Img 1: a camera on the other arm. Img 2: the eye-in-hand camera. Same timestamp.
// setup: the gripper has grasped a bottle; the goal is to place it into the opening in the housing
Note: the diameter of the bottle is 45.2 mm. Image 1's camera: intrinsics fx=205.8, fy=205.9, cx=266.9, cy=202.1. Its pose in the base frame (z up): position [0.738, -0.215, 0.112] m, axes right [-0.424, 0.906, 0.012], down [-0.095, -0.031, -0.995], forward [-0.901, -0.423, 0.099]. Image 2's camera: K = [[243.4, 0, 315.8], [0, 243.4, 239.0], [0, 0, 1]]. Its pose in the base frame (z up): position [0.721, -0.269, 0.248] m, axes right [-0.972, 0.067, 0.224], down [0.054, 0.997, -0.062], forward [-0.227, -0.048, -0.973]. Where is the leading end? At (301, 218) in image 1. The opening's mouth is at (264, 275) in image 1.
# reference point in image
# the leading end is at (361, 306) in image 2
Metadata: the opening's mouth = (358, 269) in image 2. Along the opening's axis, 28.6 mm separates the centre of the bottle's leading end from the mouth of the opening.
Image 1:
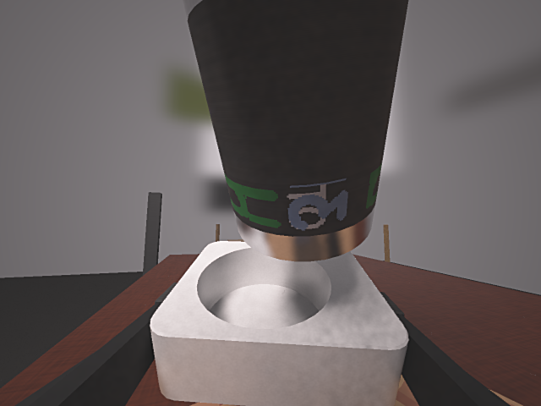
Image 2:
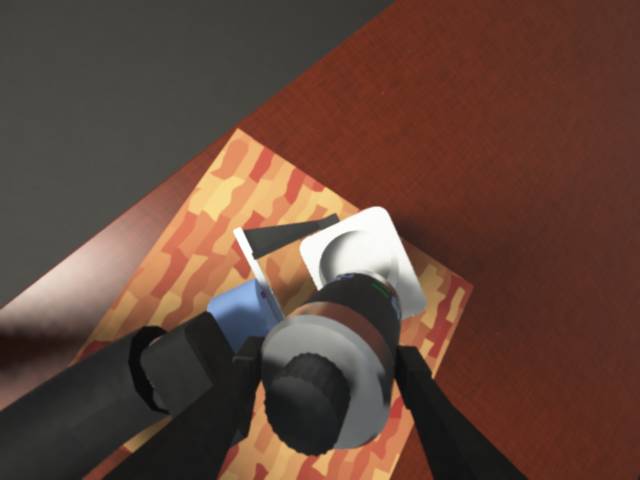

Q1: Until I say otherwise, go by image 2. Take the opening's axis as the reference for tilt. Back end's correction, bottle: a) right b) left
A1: a

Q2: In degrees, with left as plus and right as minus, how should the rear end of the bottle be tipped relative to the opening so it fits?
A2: -17°

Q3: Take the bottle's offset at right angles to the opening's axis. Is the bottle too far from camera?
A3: Yes

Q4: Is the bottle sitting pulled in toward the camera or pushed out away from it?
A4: Pushed out away from the camera, 14 mm.

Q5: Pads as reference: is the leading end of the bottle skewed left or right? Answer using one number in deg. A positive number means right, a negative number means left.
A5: 18

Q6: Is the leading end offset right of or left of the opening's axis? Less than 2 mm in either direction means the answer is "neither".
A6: left

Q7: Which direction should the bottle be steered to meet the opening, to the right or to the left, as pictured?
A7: It should be steered to the right.
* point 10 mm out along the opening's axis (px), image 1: (264, 254)
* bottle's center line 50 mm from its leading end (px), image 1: (292, 44)
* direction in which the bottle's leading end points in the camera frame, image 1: [0.12, 0.86, 0.50]
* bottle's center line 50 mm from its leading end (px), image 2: (334, 353)
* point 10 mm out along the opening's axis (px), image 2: (359, 273)
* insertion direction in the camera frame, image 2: [0.07, -0.10, 0.99]
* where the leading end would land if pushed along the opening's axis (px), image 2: (356, 291)
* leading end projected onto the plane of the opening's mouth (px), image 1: (297, 288)

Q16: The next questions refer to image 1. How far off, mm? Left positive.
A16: -14 mm

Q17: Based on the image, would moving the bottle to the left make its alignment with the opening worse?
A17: No
